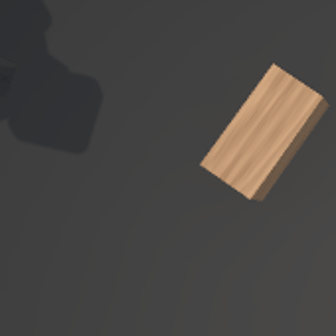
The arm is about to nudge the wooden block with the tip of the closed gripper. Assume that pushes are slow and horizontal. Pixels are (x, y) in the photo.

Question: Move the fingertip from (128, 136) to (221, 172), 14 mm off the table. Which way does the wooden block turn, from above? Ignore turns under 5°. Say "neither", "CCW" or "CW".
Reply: CCW
